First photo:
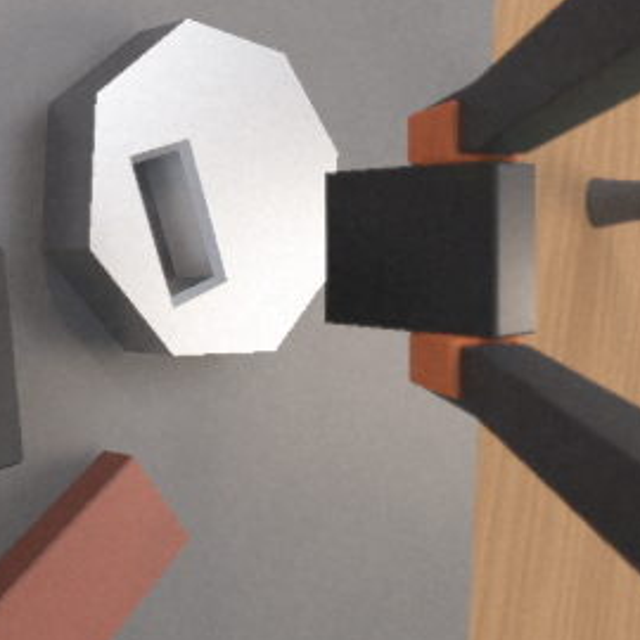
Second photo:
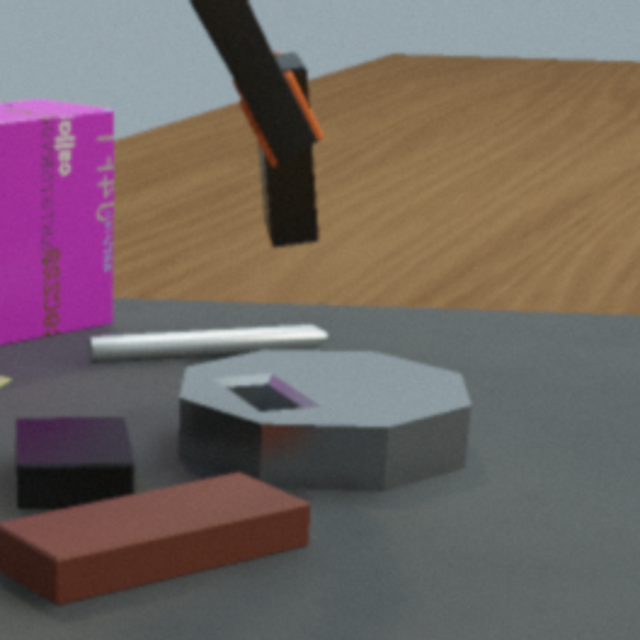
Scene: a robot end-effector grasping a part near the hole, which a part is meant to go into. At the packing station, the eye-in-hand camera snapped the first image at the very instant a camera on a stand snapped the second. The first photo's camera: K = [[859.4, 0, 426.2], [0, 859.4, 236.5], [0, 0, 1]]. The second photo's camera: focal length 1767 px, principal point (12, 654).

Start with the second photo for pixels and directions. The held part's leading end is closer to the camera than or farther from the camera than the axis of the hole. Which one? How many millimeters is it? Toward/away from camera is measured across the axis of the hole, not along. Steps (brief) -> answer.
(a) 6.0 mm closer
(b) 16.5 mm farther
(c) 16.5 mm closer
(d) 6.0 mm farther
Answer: The second photo: leading end at (291, 233), hole at (266, 392)
The first photo: leading end at (344, 247), hole at (181, 222)
Let g be the gap along the axis, d the offset away from the second photo's camera, and s the offset to the right in the second photo
s ≈ 4.3 mm
In the second photo it looks 38.4 mm out along the axis: 0.96 g + 0.27 d = 38.4
In the first photo it looks 6.5 mm across the axis (down is positive): -0.99 d + 0.14 s = 6.5
Solving: g = 41.7 mm, d = -6.0 mm
Final answer: a

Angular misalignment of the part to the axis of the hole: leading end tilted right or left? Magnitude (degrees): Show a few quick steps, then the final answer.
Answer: Leading end at (291, 233)
30 mm back along its center line: (281, 106)
If it were straight, that would be at (297, 104)
The difference has a component of 16.1 px left
At about 4.28 px/mm, that's 16.1 / 4.28 = 3.8 mm
Its rear end leans asin(3.8 / 30) = 7° that way, so its leading end points right
Final answer: 7 degrees right

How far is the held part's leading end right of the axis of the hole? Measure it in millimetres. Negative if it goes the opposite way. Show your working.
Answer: Leading end at (291, 233), hole at (266, 392)
Gap along the axis ≈ 41.5 mm
Pushed straight in, it lands at (282, 399)
Its miss has a component of 17.0 px right
Scale that way ≈ 3.97 px/mm
Offset = 17.0 / 3.97 = 4.3 mm
Final answer: 4.3

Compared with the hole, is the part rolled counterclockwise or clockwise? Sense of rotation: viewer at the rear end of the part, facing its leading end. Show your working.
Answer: Across its leading end, its midline runs from (270, 235) to (311, 230)
Matched to the hole, that would run from (272, 236) to (310, 229)
So it's rolled about 18° clockwise
Final answer: Clockwise

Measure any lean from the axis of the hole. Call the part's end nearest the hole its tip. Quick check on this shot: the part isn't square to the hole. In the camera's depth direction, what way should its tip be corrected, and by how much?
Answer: Toward the camera, 2°

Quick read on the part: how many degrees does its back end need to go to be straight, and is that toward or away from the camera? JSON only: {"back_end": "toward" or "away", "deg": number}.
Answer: {"back_end": "away", "deg": 2}
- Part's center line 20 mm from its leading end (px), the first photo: (423, 248)
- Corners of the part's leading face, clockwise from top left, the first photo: (324, 176), (362, 178), (362, 315), (324, 319)
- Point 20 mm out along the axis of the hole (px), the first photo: (247, 218)
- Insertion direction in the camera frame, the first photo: [-0.83, 0.03, 0.56]
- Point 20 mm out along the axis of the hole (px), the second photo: (269, 314)
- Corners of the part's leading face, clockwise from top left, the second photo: (267, 224), (307, 218), (316, 242), (274, 247)
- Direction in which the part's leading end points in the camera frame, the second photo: [0.14, 0.90, 0.42]
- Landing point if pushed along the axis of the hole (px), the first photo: (195, 251)

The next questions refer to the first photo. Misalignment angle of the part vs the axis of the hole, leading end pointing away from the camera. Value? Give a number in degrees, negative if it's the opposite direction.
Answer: 7

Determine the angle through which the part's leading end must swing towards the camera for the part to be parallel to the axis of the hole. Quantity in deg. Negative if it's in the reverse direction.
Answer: 7
